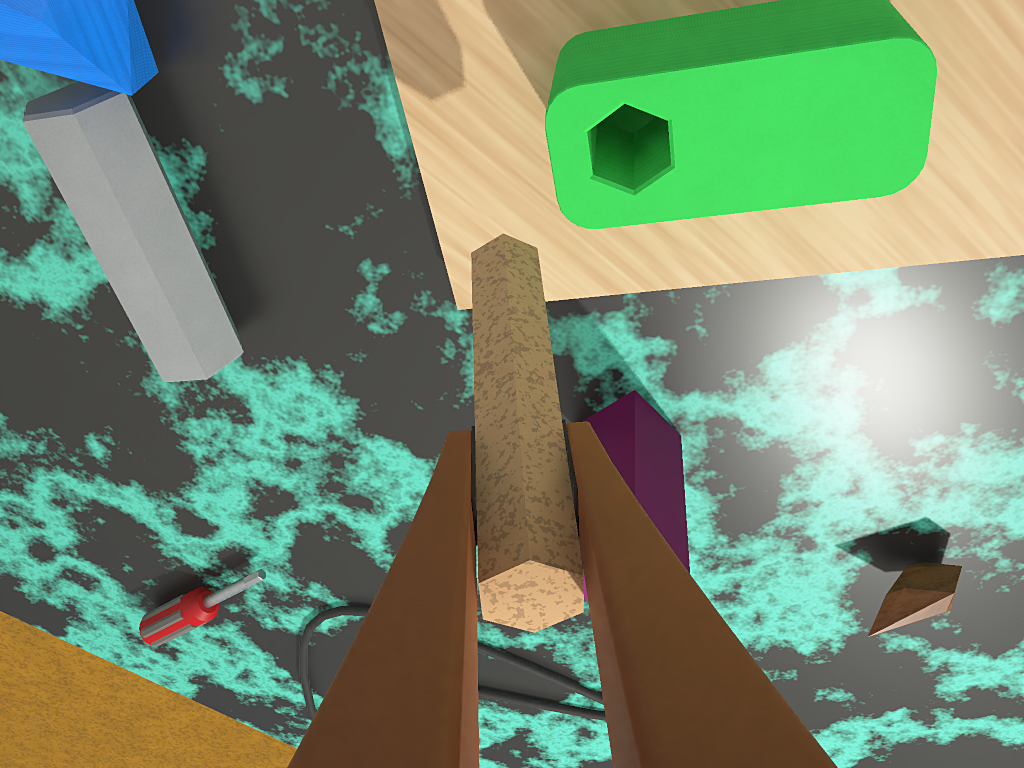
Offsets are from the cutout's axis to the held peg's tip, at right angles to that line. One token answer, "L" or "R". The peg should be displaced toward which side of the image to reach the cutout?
R
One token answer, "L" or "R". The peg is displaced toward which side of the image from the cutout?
L
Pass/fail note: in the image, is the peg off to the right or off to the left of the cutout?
Off to the left
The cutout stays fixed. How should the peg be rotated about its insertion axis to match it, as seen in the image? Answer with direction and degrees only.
counterclockwise 8 degrees
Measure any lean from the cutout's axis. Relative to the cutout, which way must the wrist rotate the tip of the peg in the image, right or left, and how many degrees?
Right, 9 degrees
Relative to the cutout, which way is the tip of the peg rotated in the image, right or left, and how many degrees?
Left, 9 degrees
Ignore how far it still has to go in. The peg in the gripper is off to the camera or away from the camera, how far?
Away from the camera, 33.7 mm.
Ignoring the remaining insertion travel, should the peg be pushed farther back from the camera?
No.
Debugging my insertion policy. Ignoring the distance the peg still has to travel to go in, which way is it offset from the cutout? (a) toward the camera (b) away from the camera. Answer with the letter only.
b
